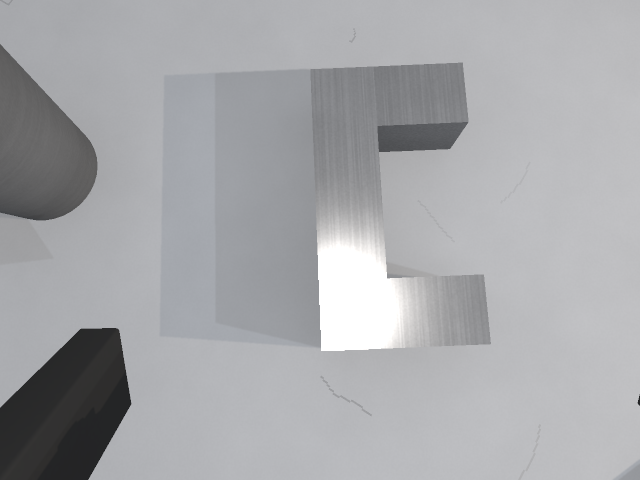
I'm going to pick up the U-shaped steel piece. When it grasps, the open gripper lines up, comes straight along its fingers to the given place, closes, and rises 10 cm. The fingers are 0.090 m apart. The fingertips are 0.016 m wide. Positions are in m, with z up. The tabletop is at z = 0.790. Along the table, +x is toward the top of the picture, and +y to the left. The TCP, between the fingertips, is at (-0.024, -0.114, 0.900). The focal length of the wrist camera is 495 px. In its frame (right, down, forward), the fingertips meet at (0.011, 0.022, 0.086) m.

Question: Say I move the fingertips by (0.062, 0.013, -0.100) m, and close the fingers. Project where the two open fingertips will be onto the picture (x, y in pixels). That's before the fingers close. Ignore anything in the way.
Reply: (204, 186) and (432, 185)

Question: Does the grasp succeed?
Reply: Yes.
